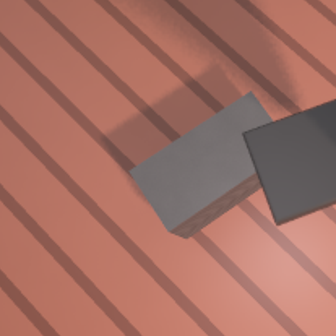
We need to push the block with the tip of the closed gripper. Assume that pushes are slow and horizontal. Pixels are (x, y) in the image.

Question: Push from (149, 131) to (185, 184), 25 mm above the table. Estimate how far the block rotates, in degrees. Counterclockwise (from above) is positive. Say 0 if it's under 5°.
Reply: 31
